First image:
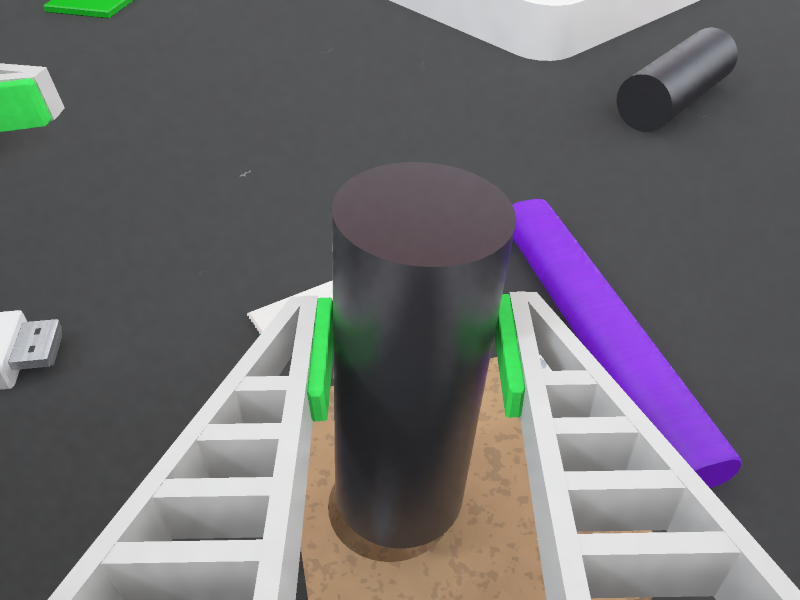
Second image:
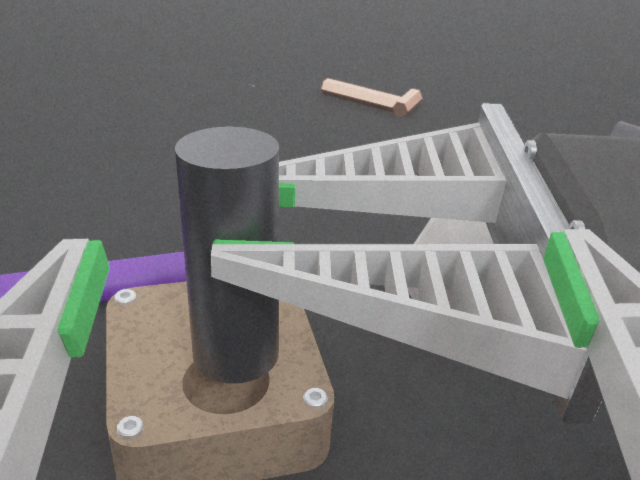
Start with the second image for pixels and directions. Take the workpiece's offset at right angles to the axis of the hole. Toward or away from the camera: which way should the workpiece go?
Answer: Toward the camera
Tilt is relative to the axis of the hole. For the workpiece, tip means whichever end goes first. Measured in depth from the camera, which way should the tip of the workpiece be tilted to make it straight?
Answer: Away from the camera
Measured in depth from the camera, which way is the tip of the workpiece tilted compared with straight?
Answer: Toward the camera
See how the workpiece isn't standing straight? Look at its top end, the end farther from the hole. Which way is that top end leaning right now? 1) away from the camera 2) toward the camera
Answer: 1
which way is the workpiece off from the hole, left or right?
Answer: right
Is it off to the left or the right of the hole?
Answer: right
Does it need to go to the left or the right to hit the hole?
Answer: left
